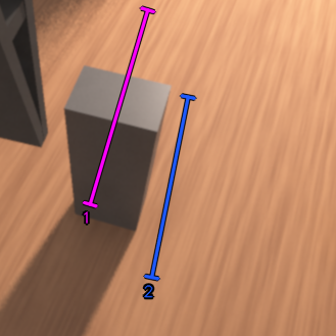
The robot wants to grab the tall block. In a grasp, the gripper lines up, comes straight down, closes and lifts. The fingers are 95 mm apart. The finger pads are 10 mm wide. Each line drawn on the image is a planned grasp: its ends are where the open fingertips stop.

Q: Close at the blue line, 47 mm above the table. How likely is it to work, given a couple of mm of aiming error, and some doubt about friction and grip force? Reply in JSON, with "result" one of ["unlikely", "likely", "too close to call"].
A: {"result": "unlikely"}
